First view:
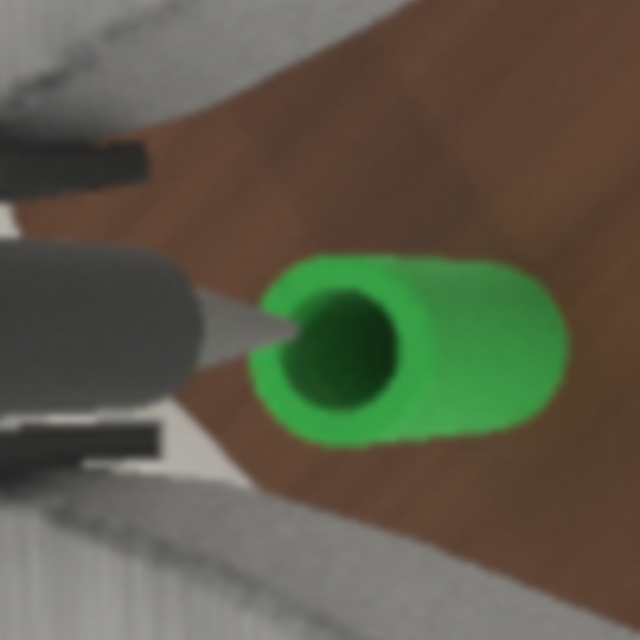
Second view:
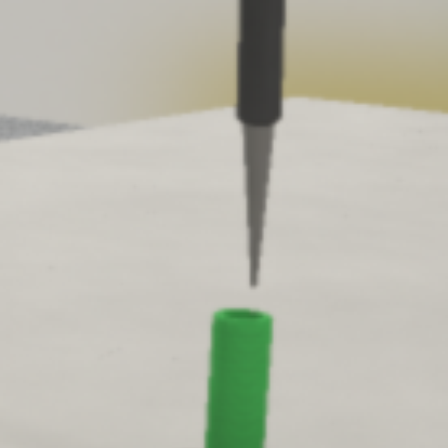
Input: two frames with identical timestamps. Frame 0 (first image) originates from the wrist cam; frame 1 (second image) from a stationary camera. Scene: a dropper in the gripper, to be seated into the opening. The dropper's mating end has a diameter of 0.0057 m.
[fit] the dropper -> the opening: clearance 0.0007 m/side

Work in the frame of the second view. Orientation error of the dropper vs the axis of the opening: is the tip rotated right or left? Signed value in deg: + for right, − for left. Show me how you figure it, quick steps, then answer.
Tip at [253, 287]
30 mm back along its center line: [258, 117]
If it were straight, that would be at [264, 117]
The difference has a component of 6.1 px left
At about 5.84 px/mm, that's 6.1 / 5.84 = 1.0 mm
Its rear end leans asin(1.0 / 30) = 2° that way, so its tip points right
Final answer: 2
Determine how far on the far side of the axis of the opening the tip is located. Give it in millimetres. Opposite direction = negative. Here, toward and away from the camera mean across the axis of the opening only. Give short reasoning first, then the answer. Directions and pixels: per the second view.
The second view: tip at [253, 287], opening at [243, 314]
The first view: tip at [288, 328], opening at [338, 349]
Let g be the gap along the axis, d the offset away from the second view's camera, and s the offset to the right in the second view
s ≈ 1.6 mm
In the second view it looks 5.0 mm out along the axis: 0.97 g + 0.23 d = 5.0
In the first view it looks -1.2 mm across the axis (down is positive): 0.95 d - 0.31 s = -1.2
Solving: g = 5.3 mm, d = -0.7 mm
Final answer: -0.7
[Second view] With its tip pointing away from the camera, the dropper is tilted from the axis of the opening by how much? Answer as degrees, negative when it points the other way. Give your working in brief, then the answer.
If it were straight, the dropper would be seen about 78° from end-on
It's seen about 77° from end-on
Its rear end leans 78 - 77 = 1° toward the camera, so its tip points away from the camera
Final answer: 1
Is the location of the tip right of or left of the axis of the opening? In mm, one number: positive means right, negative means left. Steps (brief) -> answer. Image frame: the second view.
Tip at [253, 287], opening at [243, 314]
Gap along the axis ≈ 5.3 mm
Pushed straight in, it lands at [252, 316]
Its miss has a component of 9.1 px right
Scale that way ≈ 5.7 px/mm
Offset = 9.1 / 5.7 = 1.6 mm
Final answer: 1.6
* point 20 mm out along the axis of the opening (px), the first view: [228, 352]
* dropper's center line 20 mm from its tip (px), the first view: [184, 328]
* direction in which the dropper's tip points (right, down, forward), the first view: [0.39, -0.01, 0.92]
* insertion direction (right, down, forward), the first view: [0.43, -0.01, 0.90]
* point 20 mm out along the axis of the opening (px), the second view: [250, 203]
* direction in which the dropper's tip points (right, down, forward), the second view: [0.00, 0.98, 0.21]
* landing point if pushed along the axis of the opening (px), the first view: [316, 328]
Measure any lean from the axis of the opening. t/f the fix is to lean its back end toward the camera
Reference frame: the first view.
false
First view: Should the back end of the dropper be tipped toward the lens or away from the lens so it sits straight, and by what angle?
Away from the lens, 2°
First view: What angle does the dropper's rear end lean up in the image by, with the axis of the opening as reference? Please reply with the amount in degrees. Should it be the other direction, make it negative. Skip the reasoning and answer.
0
